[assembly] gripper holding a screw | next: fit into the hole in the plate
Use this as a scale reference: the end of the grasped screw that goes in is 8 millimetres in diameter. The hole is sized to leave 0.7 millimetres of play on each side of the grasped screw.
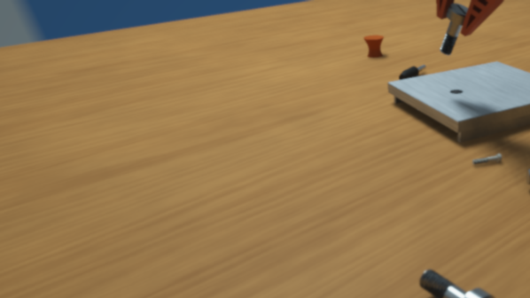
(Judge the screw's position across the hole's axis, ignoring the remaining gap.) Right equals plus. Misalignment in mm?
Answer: -7.7 mm
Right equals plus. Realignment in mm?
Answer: 7.7 mm
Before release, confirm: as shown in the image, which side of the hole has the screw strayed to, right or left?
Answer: Left
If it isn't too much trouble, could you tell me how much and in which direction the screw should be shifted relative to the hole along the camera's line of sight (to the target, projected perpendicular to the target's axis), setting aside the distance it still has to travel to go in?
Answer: 11.0 mm away from the camera
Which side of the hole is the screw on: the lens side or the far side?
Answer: the lens side
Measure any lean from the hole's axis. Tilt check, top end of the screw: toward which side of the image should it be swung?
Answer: Left
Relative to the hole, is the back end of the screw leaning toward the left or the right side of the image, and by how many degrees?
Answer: Toward the right side, 20 degrees
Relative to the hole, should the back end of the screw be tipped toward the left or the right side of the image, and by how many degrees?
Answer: Toward the left side, 20 degrees
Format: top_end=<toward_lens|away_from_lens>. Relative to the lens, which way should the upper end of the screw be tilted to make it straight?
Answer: top_end=away_from_lens
